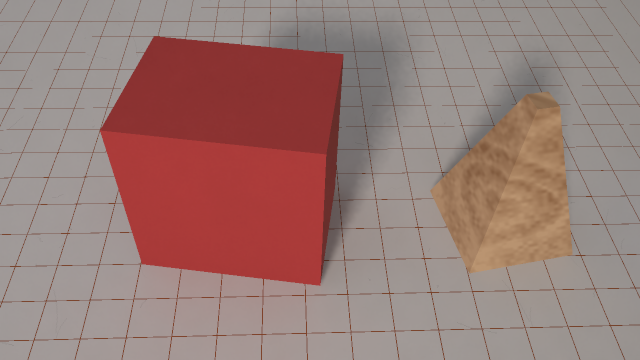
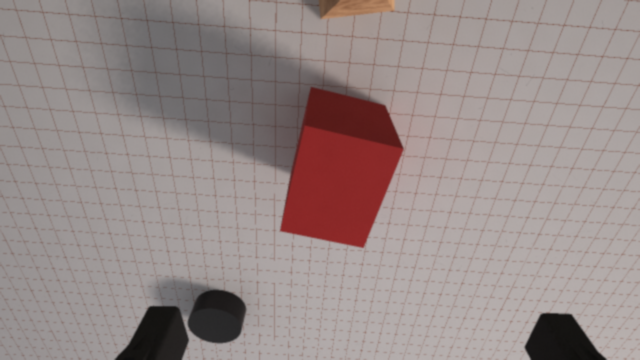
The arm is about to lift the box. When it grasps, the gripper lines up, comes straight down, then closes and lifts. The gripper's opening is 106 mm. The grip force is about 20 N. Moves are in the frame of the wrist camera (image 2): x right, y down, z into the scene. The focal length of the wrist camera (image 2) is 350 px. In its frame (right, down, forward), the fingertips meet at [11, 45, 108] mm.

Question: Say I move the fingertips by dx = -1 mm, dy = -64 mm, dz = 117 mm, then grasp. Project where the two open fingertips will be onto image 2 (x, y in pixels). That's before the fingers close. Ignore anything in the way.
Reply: [253, 149] and [419, 151]

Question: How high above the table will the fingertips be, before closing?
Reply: 18 mm

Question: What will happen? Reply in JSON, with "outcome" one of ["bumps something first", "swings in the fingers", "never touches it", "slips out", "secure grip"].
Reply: {"outcome": "secure grip"}

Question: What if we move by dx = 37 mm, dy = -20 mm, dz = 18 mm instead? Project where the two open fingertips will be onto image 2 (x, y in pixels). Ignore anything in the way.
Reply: [306, 249] and [604, 254]

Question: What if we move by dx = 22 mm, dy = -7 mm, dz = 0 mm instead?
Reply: [255, 300] and [602, 307]
